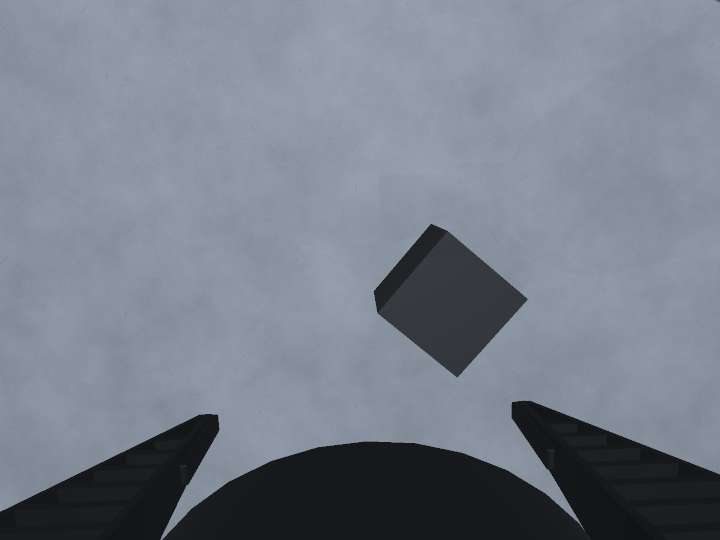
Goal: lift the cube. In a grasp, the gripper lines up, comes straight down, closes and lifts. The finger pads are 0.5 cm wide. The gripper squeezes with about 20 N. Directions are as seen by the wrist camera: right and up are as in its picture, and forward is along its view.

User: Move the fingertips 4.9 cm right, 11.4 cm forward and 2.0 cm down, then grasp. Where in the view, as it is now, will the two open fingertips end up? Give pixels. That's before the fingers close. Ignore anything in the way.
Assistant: (379, 390) and (536, 383)

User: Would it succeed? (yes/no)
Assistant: no

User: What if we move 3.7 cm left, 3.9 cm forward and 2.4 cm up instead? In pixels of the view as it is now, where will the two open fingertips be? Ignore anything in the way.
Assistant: (146, 318) and (371, 309)

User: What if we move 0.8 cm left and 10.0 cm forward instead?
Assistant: (263, 356) and (429, 349)
